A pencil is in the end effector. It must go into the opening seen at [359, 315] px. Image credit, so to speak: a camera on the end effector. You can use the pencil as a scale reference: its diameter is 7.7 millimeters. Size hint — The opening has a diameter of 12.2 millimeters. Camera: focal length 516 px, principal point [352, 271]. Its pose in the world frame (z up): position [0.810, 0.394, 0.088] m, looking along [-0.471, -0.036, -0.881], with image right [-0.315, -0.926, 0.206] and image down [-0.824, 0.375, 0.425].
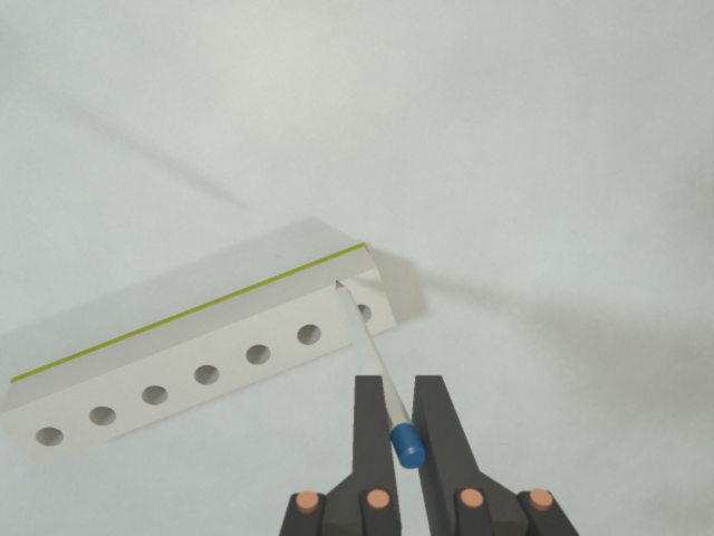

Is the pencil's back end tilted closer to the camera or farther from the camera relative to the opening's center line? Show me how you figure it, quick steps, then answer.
If it were straight, the pencil would be seen about 28° from end-on
It's seen about 27° from end-on
Its back end leans 28 - 27 = 1° closer to the camera, so its leading end points farther from the camera
So: closer
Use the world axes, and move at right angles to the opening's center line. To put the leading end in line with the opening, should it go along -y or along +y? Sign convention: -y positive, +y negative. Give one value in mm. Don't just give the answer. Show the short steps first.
Move right ≈ 3.8 mm, along [0.02, -1.00, 0.00]
Move farther from the camera ≈ 28.3 mm, along [-1.00, -0.02, 0.00]
y: 3.8 × -1.0 + 28.3 × -0.02 = -4.4 mm
So: 4.4
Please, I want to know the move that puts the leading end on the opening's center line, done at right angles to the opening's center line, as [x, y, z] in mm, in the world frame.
[-28.3, -4.4, 0.0]
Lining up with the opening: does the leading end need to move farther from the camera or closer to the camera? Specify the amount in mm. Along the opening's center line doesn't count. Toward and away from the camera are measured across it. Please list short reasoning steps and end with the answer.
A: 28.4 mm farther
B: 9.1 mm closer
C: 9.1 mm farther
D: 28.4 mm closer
Leading end at [336, 280], opening at [359, 315]
Gap along the axis ≈ 8.8 mm
Pushed straight in, it lands at [333, 272]
Its miss has a component of 49.4 px closer to the camera
Scale that way ≈ 1.74 px/mm
Offset = 49.4 / 1.74 = 28.4 mm
So: A
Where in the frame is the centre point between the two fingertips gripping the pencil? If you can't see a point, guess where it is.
[396, 404]
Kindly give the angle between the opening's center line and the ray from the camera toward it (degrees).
33°
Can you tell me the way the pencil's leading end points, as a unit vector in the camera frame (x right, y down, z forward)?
[-0.20, -0.40, 0.90]
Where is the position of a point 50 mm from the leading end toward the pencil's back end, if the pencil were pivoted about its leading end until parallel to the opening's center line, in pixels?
[360, 338]
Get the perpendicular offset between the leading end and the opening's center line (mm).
28.6 mm
